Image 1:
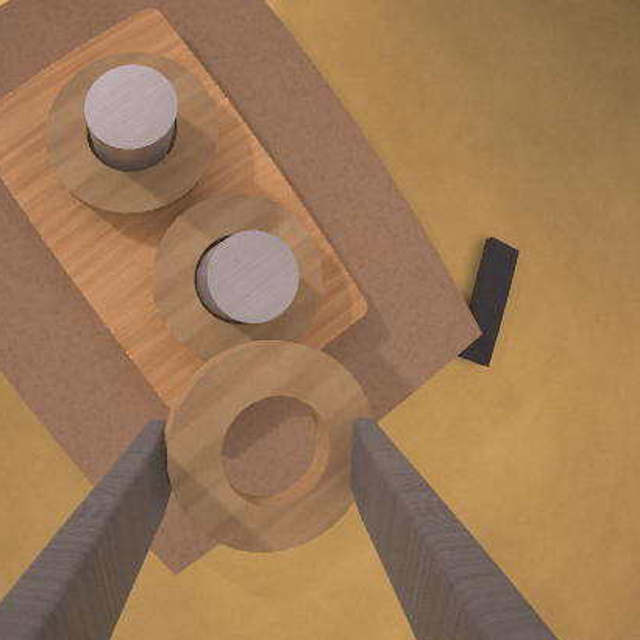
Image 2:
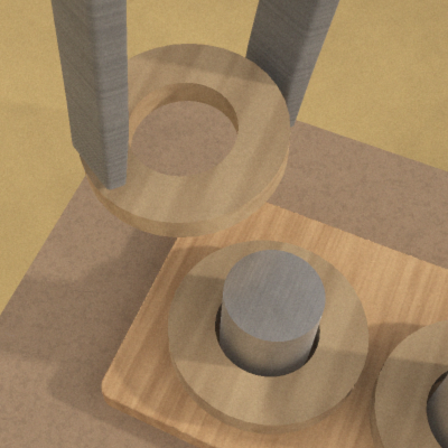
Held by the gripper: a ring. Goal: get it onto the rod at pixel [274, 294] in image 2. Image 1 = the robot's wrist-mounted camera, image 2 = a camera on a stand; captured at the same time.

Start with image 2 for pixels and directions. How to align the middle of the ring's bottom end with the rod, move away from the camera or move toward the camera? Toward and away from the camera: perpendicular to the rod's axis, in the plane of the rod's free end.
Toward
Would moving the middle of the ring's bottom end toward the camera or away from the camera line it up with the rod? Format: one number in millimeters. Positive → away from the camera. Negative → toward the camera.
-33.9
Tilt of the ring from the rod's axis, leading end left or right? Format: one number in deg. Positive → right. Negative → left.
3.2
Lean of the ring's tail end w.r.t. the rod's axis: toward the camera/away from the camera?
Toward
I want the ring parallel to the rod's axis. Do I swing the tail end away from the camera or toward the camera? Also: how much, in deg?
Away, 3.6°
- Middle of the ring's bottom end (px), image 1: (266, 444)
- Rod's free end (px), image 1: (253, 276)
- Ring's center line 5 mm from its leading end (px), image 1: (273, 449)
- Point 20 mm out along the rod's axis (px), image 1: (272, 273)
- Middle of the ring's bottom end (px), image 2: (184, 145)
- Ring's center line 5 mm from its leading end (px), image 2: (183, 134)
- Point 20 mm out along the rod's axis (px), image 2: (282, 255)
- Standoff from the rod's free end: 12.0 mm
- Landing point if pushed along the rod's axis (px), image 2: (184, 171)
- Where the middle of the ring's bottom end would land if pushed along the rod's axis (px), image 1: (256, 432)
